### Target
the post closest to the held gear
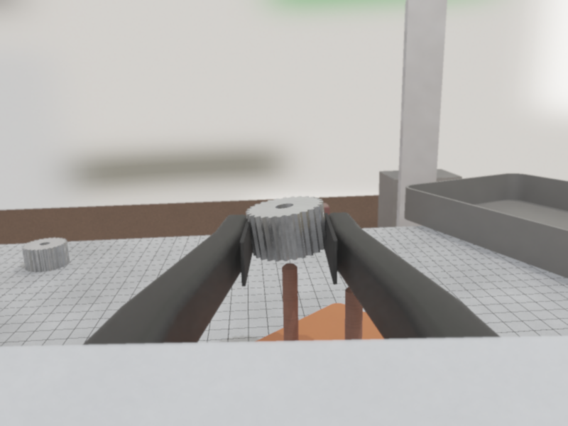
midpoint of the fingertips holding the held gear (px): (288, 232)
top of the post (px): (289, 264)
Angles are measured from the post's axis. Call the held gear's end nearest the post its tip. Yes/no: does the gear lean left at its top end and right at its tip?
yes
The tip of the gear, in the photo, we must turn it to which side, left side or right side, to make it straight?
left
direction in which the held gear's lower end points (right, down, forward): [0.14, 0.96, 0.25]
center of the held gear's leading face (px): (290, 247)
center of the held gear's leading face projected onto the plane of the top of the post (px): (290, 265)
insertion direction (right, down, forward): [0.02, 0.97, 0.25]
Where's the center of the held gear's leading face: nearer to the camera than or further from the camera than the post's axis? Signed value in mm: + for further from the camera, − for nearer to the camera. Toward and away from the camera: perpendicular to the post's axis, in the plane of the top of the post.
-0.5
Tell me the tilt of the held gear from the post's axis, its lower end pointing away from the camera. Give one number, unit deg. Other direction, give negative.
0.6
